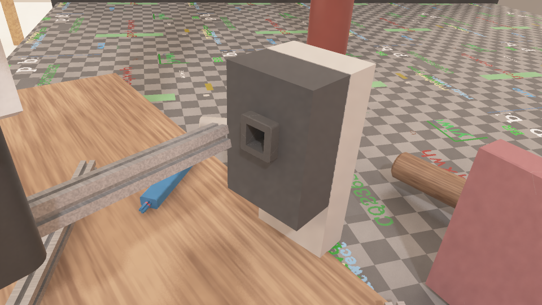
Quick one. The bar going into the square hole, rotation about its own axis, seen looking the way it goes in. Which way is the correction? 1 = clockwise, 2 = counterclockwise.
1
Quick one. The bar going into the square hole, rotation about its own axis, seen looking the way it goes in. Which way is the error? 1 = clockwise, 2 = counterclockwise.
2
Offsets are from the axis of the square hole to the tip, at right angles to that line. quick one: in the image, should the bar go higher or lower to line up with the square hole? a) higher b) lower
b
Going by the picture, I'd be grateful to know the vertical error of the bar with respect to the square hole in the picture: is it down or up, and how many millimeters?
Up, 7.7 mm
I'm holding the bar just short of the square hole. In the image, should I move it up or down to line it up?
down
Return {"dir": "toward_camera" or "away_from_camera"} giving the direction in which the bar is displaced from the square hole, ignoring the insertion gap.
{"dir": "away_from_camera"}
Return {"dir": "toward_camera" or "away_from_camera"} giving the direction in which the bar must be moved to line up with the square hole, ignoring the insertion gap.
{"dir": "toward_camera"}
